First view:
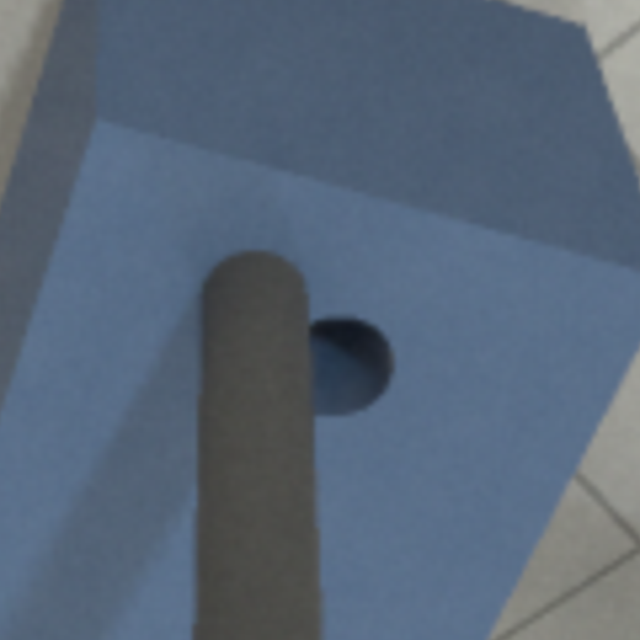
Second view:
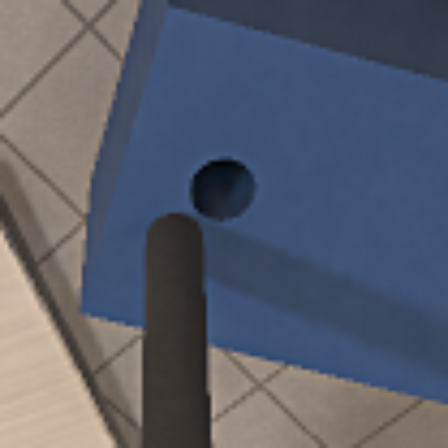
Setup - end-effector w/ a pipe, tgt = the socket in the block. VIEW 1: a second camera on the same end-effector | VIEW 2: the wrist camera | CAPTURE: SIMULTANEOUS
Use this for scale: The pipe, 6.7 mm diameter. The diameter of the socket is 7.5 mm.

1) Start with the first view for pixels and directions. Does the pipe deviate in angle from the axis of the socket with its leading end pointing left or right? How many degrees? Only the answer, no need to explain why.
Right, 2°
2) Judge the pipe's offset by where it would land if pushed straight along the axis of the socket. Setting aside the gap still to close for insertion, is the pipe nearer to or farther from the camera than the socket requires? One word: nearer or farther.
nearer
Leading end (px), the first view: [254, 298]
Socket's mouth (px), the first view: [336, 367]
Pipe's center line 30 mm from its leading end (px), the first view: [257, 577]
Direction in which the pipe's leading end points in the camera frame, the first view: [0.07, -0.65, 0.76]
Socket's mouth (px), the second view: [222, 190]
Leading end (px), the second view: [174, 239]
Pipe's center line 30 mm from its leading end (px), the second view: [175, 389]
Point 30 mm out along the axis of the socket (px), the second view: [235, 324]
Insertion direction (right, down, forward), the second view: [0.07, -0.62, 0.78]
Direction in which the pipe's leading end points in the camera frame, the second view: [0.07, -0.65, 0.76]
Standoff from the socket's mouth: 0.8 mm
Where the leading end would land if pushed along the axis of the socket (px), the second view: [174, 236]
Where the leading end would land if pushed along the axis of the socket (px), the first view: [253, 292]
